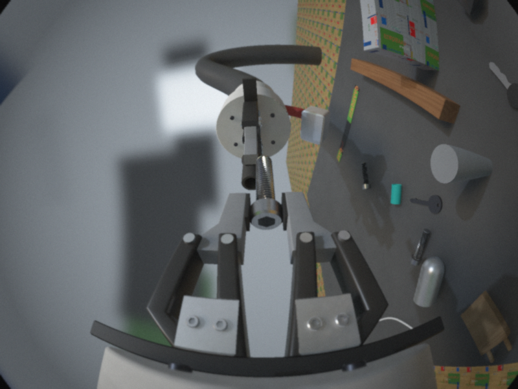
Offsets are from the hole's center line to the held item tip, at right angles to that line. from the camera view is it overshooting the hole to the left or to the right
to the right
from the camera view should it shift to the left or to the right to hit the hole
to the left
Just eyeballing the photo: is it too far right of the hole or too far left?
It's too far right.
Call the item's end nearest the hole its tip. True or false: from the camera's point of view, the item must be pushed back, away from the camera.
True
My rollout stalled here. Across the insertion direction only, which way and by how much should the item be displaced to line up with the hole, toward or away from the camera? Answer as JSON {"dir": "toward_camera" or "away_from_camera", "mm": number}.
{"dir": "away_from_camera", "mm": 28}
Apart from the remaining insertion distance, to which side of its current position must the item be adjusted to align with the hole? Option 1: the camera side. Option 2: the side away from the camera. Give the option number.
2
